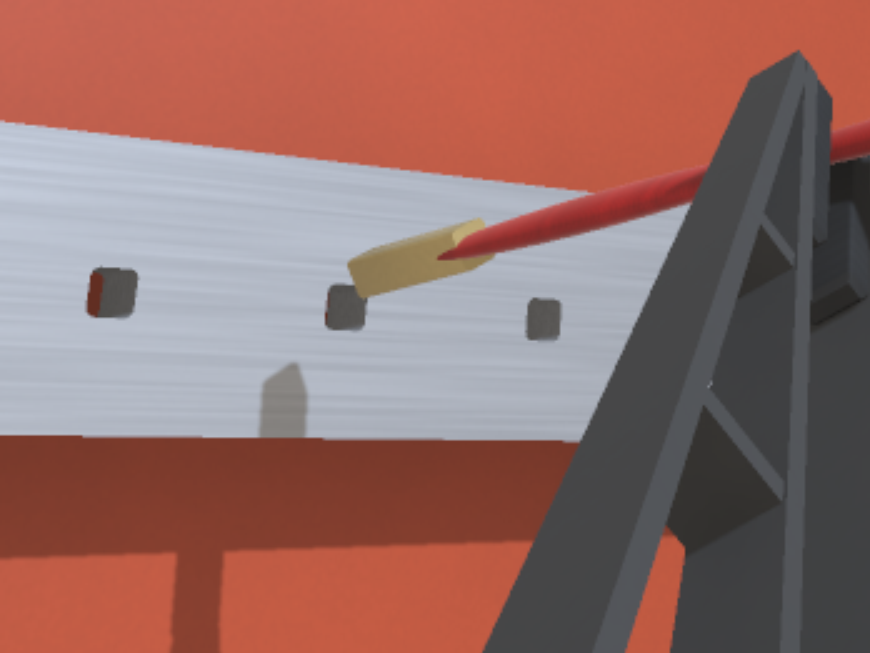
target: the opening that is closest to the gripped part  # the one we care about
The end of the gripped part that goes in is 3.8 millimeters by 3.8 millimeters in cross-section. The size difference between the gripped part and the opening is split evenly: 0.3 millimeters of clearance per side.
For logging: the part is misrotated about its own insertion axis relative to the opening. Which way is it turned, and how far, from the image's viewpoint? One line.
counterclockwise 28 degrees
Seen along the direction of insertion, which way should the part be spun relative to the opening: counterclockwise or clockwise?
It should be spun clockwise.
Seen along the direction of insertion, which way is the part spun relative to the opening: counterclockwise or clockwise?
It's spun counterclockwise.
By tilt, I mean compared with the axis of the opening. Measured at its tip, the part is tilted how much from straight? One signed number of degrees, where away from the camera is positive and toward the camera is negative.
-7°
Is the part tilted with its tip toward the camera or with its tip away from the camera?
It's tilted 7° with its tip toward the camera.
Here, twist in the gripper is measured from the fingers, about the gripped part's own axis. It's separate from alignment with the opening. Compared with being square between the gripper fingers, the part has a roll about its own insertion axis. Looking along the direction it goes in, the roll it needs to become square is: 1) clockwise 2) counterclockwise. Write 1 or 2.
2
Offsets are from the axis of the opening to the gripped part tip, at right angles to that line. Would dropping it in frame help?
Yes
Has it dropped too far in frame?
No
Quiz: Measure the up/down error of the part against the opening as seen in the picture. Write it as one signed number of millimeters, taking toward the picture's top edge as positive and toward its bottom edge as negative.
+3.0 mm
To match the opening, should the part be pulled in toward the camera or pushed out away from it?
Pushed out
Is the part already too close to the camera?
Yes
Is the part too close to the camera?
Yes.
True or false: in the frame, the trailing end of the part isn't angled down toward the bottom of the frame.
True
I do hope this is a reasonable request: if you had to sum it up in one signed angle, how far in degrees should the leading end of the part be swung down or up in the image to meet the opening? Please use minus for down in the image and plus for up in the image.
+7°
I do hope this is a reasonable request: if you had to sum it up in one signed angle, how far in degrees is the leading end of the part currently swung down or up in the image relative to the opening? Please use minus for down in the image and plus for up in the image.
-7°
